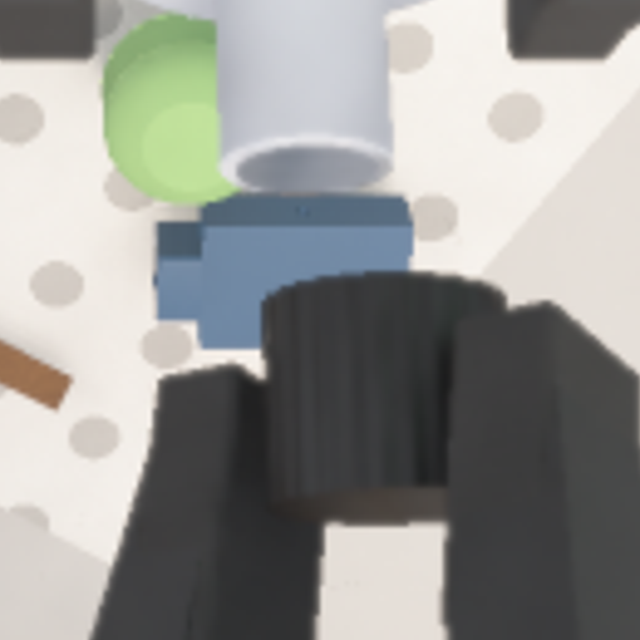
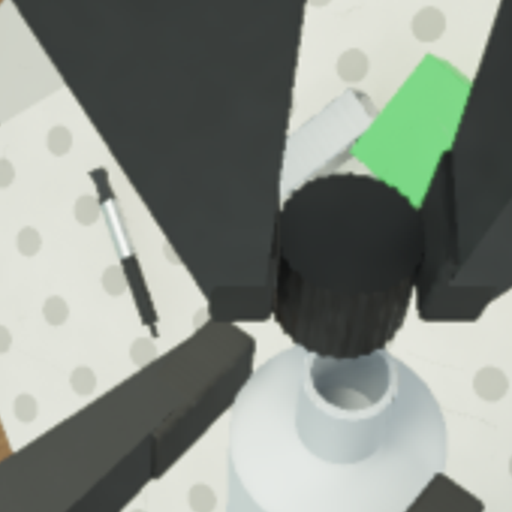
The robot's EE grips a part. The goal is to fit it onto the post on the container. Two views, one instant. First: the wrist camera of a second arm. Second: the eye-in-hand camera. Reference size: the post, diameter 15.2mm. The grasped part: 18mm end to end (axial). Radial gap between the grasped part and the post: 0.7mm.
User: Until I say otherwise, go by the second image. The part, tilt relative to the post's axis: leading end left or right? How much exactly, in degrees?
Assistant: 0.7 degrees left

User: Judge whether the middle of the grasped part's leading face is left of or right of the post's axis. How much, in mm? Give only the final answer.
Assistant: 3.9 mm left

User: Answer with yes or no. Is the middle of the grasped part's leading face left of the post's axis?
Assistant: yes

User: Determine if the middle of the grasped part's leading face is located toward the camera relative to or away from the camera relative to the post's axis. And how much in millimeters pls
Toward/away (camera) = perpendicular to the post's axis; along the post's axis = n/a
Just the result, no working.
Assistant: 6.6 mm away
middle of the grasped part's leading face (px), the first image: [382, 302]
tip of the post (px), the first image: [306, 169]
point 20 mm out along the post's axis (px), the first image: [316, 397]
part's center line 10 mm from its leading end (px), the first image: [388, 417]
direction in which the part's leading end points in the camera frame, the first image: [0.00, -0.93, 0.37]
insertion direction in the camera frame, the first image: [0.00, -0.92, 0.39]
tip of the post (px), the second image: [350, 374]
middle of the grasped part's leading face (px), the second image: [338, 298]
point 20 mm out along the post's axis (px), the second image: [363, 309]
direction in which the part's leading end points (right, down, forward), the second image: [-0.03, 0.54, 0.84]
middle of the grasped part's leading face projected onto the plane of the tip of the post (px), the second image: [332, 333]
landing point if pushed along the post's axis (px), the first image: [376, 184]
